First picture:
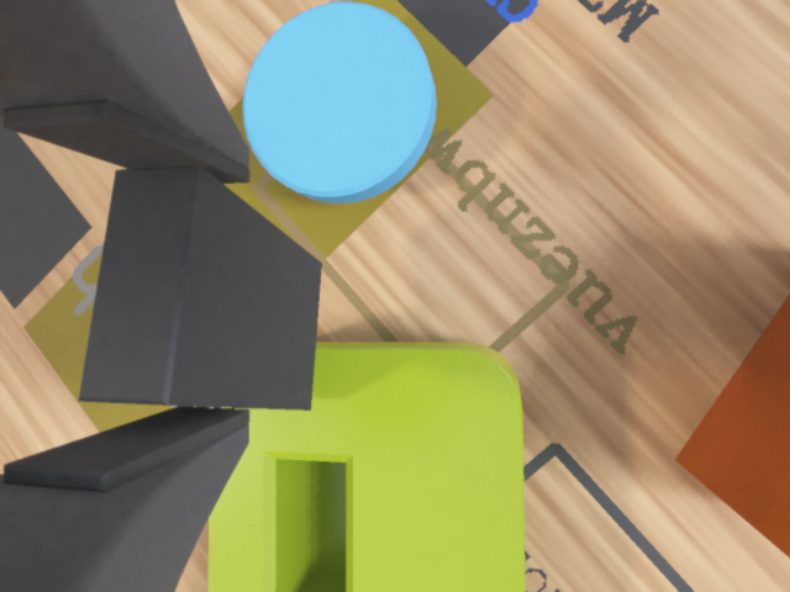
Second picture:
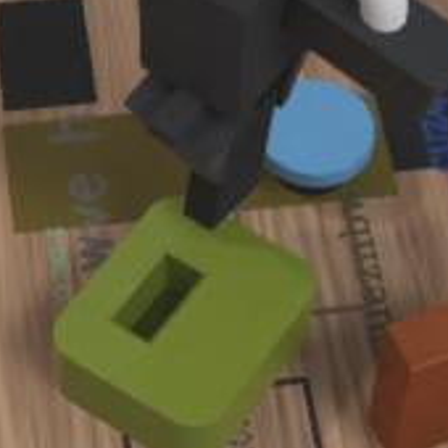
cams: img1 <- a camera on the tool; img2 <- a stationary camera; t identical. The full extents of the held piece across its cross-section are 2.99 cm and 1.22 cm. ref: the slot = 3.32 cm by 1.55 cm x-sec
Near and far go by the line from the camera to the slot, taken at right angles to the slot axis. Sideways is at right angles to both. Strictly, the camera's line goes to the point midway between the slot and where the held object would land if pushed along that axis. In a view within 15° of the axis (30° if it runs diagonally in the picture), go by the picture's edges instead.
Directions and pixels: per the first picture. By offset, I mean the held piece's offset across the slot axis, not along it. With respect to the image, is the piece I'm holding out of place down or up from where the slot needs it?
up
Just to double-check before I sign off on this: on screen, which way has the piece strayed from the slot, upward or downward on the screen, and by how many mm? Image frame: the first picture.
Upward, 38.9 mm
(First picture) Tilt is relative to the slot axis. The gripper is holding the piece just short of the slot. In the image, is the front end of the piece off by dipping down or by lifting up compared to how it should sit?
down
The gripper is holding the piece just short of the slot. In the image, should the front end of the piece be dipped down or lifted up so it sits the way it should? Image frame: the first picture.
up
